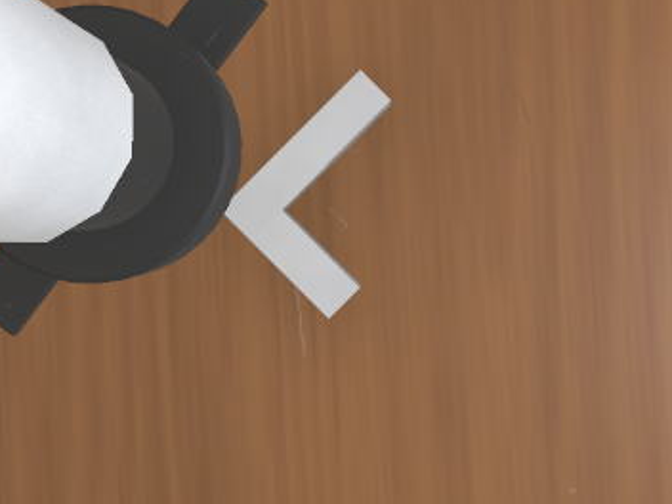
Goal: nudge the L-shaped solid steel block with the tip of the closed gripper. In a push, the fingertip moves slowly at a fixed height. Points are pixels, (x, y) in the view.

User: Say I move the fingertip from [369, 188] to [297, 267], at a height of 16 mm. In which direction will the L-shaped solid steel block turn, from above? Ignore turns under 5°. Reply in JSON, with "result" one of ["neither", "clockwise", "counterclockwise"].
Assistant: {"result": "clockwise"}
